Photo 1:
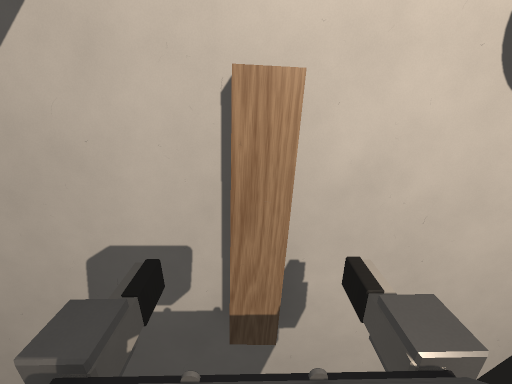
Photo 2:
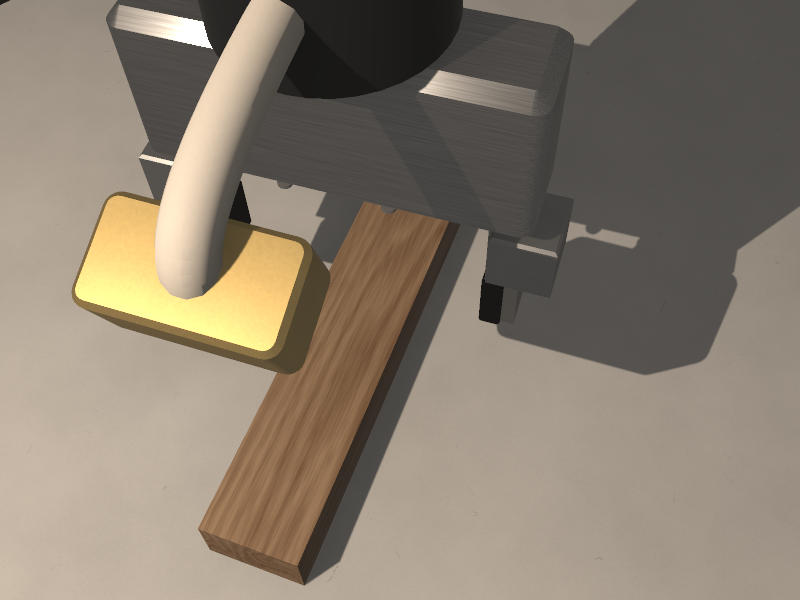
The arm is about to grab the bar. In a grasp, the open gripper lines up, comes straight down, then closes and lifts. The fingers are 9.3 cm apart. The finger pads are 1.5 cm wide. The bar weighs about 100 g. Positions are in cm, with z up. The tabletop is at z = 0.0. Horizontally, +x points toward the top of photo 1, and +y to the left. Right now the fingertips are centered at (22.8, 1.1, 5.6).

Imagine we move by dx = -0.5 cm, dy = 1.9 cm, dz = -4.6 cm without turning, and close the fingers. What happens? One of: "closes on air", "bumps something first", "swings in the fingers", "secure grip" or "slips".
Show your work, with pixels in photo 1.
Open fingertips: (161, 234) and (291, 233)
Their height above the table: 1.0 cm
Way in: clear.
The fingers overlap it by 1.2 cm from their tips.
Width at the pads: 3.7 cm
Once gripped, the pads press on it head-on.
Weight: about 100 g
Center of mass: (258, 229), 0.4 cm horizontally from the middle of where it's gripped
The pads can hold that.
Answer: secure grip

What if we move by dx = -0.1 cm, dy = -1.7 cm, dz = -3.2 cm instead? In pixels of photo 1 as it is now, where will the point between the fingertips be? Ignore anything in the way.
(279, 239)

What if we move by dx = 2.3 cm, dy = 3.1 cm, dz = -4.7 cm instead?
(207, 197)

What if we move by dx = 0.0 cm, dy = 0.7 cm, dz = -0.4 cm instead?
(240, 267)

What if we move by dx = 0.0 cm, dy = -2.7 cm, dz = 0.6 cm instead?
(307, 279)

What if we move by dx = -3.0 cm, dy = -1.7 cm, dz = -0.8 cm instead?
(282, 302)

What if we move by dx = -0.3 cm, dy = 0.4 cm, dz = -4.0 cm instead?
(247, 235)

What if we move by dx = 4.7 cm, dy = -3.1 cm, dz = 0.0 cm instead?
(322, 185)

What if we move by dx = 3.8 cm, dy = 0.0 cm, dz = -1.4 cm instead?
(253, 193)
